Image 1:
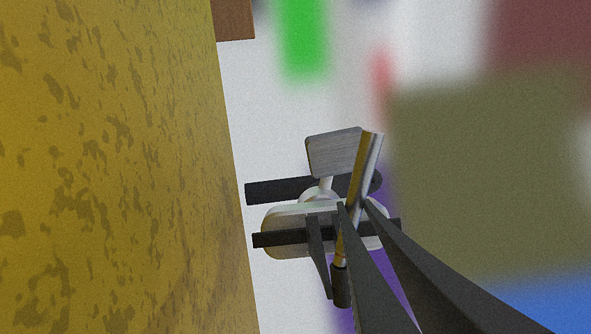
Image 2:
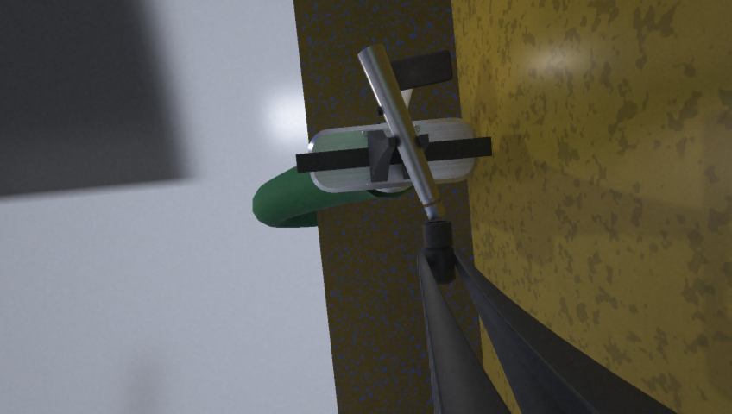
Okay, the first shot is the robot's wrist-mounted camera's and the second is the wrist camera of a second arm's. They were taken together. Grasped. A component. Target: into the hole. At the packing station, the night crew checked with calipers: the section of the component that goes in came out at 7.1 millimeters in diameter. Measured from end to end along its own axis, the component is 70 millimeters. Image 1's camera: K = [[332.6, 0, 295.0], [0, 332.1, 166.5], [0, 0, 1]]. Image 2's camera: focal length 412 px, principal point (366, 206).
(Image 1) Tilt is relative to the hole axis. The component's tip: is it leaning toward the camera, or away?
toward

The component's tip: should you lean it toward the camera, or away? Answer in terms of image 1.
away

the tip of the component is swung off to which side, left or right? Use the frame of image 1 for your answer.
left

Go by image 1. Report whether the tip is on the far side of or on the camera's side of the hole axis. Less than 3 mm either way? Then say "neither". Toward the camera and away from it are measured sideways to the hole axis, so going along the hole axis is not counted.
neither

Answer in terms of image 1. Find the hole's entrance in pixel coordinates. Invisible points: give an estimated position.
(340, 265)

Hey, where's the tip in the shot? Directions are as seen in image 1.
(339, 263)

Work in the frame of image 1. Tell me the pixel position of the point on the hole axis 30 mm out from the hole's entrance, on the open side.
(336, 212)

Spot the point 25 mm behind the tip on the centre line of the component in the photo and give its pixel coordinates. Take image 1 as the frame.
(350, 220)

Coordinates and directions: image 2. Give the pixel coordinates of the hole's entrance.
(436, 221)

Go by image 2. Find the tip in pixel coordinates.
(437, 216)

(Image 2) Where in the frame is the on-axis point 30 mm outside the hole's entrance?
(430, 145)

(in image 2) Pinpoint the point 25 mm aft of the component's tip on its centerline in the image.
(414, 158)

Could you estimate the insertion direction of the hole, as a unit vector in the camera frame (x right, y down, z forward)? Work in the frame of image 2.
[0.09, 1.00, 0.05]

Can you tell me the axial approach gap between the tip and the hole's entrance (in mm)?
2

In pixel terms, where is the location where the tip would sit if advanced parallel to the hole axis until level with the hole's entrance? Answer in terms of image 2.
(438, 221)

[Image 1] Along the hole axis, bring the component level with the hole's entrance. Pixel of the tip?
(339, 266)

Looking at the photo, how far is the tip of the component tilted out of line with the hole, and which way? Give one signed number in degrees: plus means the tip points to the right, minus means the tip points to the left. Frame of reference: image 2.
17.2°

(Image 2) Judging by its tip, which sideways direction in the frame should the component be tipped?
Left
